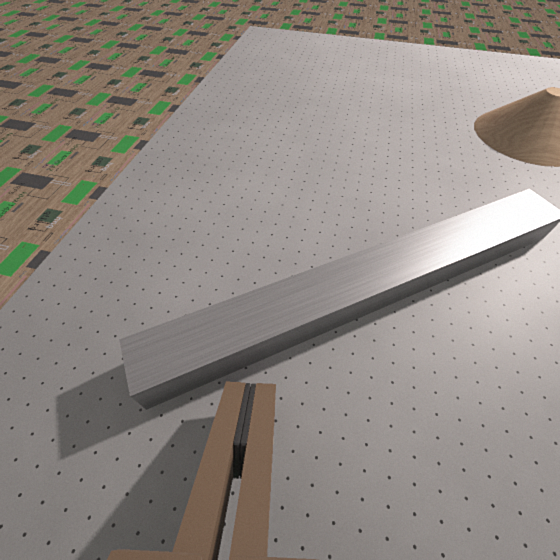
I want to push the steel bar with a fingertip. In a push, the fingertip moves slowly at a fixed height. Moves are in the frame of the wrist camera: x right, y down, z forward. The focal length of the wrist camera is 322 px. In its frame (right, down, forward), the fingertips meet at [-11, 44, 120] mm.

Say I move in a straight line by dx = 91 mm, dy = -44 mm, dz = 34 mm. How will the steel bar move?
It slides along with almost no turn.
